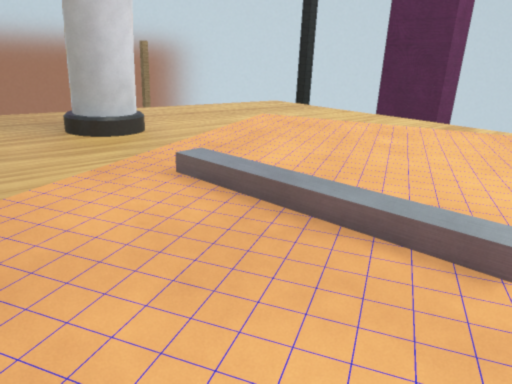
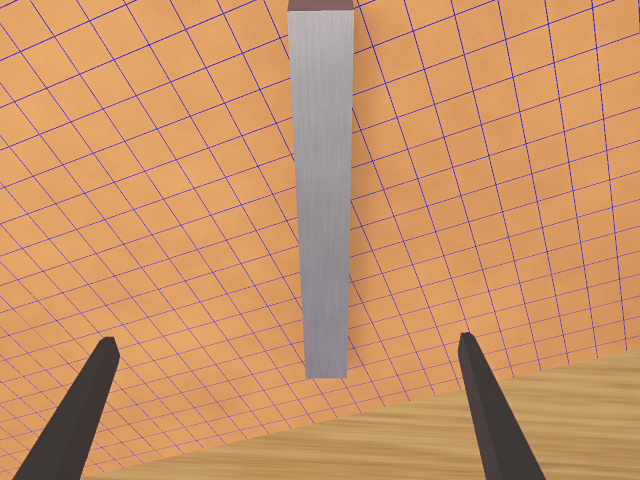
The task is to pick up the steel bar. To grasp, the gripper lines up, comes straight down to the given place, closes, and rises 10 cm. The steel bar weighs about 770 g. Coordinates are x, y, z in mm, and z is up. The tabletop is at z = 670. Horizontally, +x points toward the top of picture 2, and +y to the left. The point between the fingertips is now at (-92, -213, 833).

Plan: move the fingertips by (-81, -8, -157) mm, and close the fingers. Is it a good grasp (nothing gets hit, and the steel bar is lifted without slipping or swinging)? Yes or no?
Yes

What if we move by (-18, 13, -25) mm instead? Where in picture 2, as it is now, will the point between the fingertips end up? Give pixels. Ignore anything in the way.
(248, 319)

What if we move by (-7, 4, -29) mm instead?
(279, 281)

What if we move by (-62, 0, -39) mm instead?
(298, 380)

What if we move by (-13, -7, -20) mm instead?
(317, 320)
